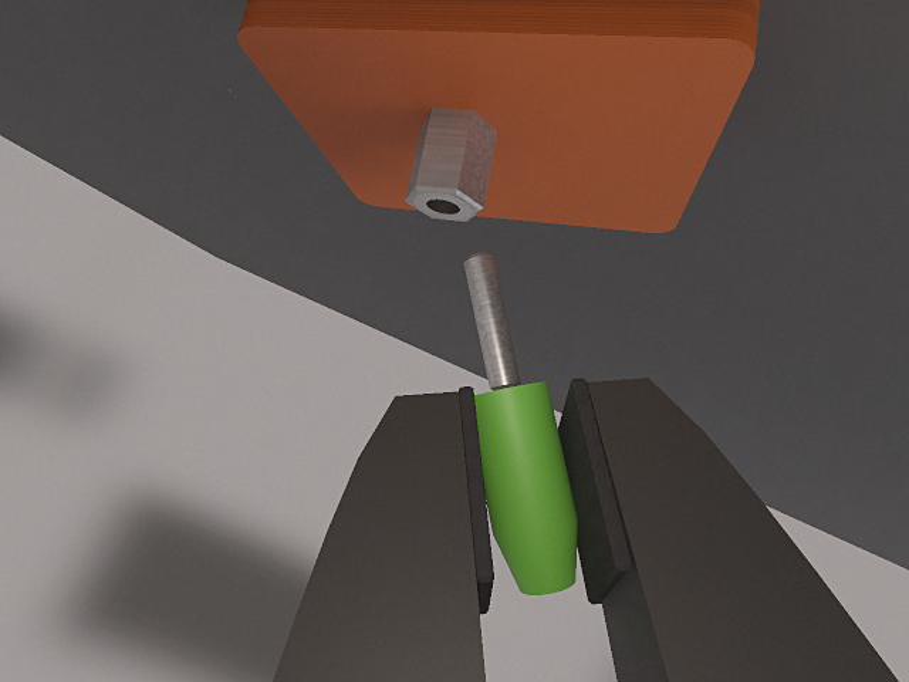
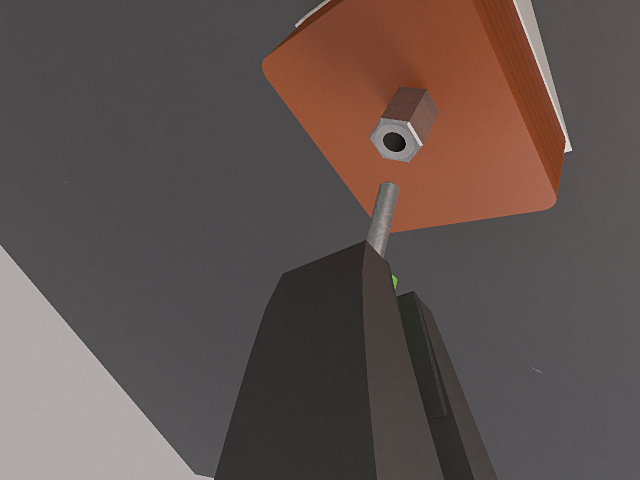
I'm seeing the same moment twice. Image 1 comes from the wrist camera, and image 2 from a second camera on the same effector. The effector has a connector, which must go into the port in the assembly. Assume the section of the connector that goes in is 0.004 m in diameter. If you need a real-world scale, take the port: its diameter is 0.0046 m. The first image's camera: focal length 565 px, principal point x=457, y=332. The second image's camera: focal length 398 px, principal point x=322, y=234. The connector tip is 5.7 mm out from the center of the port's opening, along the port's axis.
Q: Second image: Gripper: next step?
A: Swing the connector's tail end 13° to the left and 18° nearer to the camera, pivoting on its leading end. Shift the connector 3 mm to the left and 5 mm nearer to the camera. Then slide it straight in.
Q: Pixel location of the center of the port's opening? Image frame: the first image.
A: x=443, y=206
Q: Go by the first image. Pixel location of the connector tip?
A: x=477, y=256
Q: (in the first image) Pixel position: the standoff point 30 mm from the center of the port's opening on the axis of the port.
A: x=398, y=431
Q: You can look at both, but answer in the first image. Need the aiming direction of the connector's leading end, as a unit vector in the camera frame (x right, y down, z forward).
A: [-0.20, -0.97, 0.15]
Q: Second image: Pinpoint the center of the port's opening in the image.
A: x=394, y=142
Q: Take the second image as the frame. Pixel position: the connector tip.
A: x=390, y=184
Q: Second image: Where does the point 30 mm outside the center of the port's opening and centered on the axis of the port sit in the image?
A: x=328, y=261
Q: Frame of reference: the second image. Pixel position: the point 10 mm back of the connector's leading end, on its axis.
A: x=378, y=232
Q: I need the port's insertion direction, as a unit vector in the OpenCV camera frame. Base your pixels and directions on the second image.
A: [0.43, -0.72, 0.54]
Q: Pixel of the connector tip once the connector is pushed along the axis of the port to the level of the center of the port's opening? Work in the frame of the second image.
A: x=399, y=166
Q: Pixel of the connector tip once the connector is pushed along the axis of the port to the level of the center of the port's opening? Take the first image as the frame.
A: x=484, y=216
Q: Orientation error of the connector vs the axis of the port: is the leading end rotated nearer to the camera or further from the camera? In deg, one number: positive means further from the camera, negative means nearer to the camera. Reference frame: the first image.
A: -1
